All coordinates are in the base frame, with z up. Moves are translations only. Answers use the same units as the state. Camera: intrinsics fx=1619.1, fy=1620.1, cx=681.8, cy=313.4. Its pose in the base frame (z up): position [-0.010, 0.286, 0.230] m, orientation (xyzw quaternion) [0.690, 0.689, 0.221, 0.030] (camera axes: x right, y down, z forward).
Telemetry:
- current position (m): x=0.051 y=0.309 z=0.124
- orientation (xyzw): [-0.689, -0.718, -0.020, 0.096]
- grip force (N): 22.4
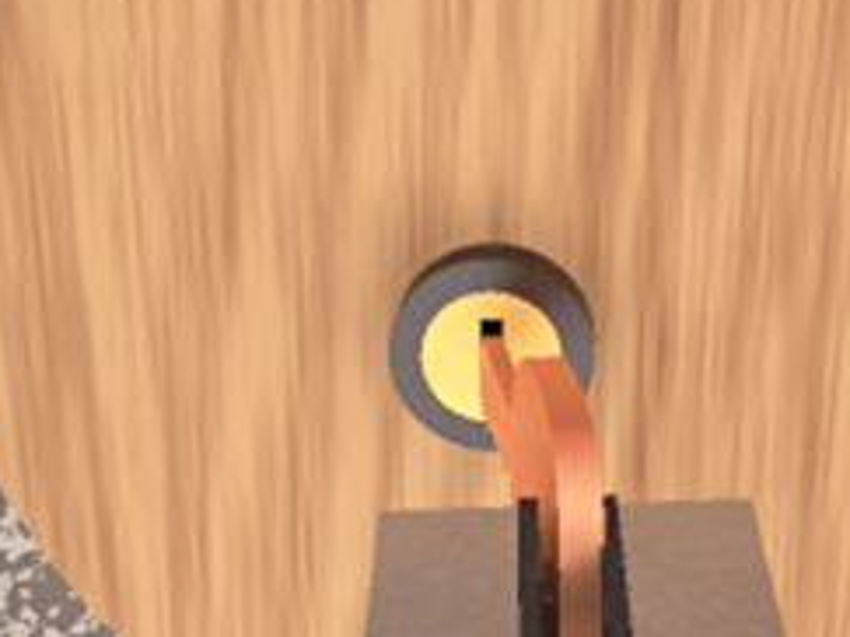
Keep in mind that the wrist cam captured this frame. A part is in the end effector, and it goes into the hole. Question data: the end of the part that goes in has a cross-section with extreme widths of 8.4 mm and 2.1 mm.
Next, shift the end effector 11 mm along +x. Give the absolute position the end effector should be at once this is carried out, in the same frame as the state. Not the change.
x=0.062 y=0.309 z=0.124
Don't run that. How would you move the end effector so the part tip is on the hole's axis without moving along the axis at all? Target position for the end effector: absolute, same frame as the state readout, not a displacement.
x=0.051 y=0.309 z=0.124
